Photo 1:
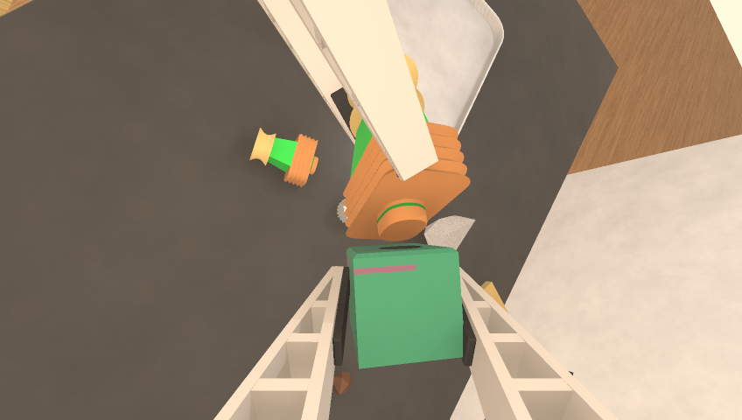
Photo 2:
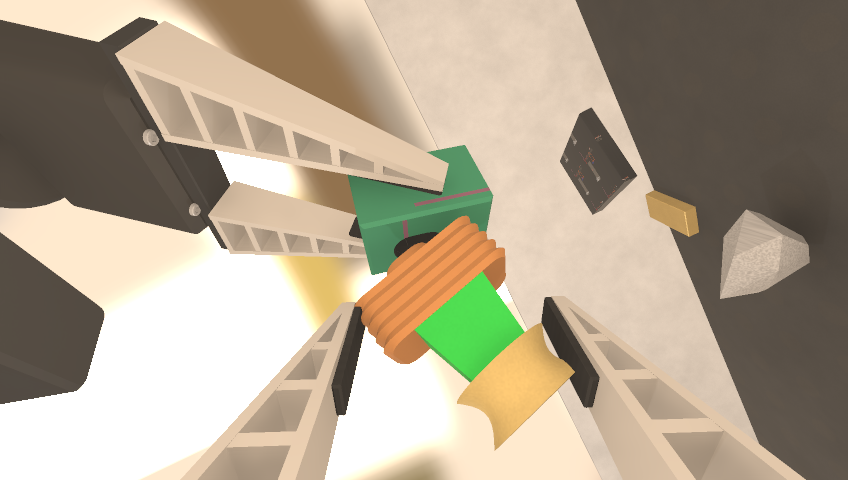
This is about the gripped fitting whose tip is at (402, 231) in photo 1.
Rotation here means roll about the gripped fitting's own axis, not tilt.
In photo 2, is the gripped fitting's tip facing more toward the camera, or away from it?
Away

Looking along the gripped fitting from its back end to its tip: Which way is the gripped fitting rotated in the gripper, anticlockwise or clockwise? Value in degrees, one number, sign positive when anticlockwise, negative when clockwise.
14

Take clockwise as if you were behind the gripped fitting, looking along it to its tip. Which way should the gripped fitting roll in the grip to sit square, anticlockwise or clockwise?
Clockwise

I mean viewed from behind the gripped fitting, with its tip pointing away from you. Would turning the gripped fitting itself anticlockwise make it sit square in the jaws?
No

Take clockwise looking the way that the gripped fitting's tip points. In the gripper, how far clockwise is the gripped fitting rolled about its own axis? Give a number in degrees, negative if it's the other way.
-14

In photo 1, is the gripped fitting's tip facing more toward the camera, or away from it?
Toward
